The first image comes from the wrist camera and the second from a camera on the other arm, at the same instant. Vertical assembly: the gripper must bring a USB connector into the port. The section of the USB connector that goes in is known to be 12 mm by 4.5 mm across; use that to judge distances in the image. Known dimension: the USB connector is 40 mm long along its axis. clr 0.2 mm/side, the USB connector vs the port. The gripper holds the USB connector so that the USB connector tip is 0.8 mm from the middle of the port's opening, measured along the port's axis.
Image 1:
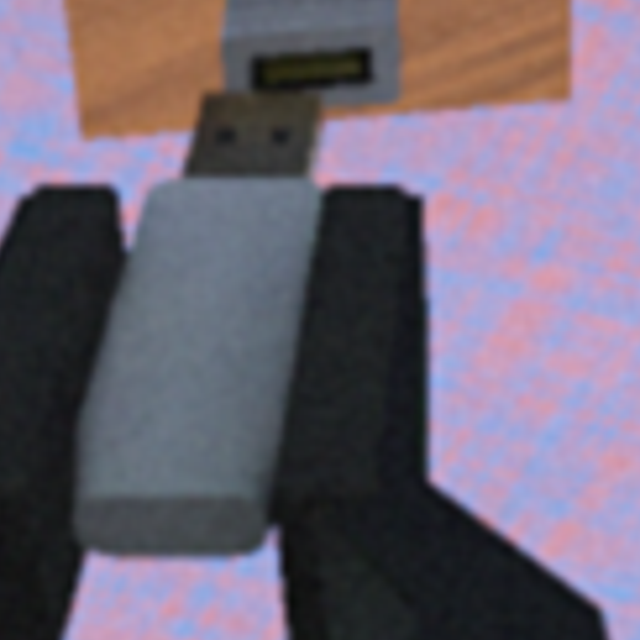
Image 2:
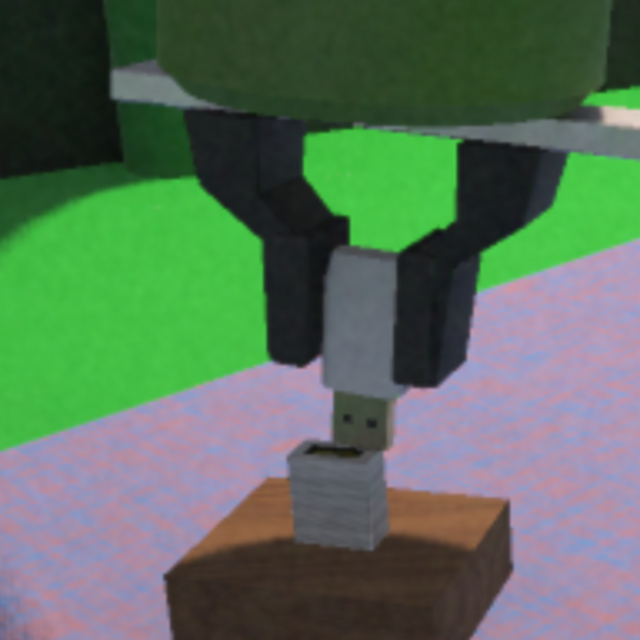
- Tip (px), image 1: x=264, y=106
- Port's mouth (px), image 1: x=311, y=70
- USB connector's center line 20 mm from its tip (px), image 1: x=224, y=287
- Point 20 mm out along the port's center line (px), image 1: x=301, y=237
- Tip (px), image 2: x=362, y=443
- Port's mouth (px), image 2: x=335, y=451
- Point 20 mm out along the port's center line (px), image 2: x=327, y=358
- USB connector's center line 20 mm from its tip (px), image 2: x=366, y=350
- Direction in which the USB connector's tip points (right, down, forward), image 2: [-0.04, 0.94, 0.33]
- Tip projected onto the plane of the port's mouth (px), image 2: x=362, y=447
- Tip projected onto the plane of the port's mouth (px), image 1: x=265, y=99

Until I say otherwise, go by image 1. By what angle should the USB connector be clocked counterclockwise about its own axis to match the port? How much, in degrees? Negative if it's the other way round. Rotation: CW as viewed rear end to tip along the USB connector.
0

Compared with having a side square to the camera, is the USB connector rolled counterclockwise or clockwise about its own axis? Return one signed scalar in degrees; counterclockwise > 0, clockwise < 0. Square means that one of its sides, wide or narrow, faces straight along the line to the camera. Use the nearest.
13

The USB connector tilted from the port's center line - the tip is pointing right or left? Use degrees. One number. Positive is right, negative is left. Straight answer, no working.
6

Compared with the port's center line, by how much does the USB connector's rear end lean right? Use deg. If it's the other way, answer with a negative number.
-6

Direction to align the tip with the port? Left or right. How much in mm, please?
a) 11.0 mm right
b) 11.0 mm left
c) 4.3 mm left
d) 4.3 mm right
d

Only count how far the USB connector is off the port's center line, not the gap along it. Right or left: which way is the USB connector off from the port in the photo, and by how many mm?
Left, 4.3 mm

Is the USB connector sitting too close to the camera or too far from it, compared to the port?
Too far

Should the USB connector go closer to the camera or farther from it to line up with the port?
Closer

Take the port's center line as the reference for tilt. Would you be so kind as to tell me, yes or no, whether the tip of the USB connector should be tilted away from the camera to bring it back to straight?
Yes

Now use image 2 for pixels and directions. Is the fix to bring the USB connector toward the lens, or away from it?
Toward the lens, 1.0 mm.
